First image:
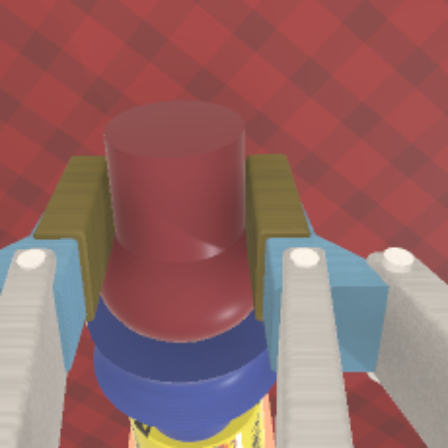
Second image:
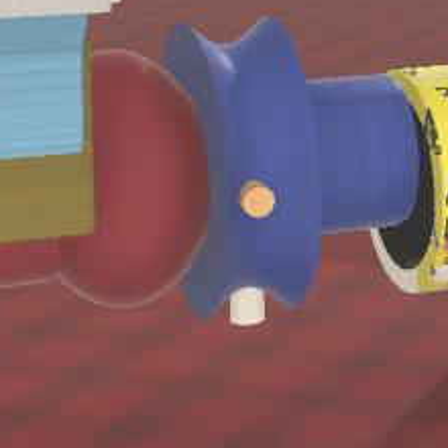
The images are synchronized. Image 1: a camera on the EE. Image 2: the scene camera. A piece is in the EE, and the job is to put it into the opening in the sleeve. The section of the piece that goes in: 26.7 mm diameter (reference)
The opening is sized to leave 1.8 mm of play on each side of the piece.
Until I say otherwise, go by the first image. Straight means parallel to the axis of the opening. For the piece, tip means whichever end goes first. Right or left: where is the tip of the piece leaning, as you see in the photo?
left

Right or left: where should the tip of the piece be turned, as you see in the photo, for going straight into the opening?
right

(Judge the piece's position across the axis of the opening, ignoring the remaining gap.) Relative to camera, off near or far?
Near

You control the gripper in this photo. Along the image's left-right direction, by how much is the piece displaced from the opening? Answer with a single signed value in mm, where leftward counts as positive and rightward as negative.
+1.2 mm

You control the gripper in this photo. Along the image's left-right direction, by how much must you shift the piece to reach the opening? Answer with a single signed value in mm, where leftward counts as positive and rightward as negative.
-1.2 mm

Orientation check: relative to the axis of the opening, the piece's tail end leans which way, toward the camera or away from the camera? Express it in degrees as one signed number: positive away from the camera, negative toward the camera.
1
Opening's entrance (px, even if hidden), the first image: [193, 383]
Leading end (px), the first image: [191, 399]
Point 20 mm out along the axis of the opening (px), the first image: [187, 332]
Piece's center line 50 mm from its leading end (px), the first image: [182, 253]
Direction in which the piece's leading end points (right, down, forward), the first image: [0.04, 0.92, 0.38]
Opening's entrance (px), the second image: [400, 181]
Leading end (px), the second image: [394, 149]
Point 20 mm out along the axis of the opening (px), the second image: [290, 192]
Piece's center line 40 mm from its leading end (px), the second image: [163, 173]
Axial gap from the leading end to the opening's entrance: 1.3 mm
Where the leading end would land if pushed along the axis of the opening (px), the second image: [401, 148]
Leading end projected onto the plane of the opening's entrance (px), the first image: [191, 402]
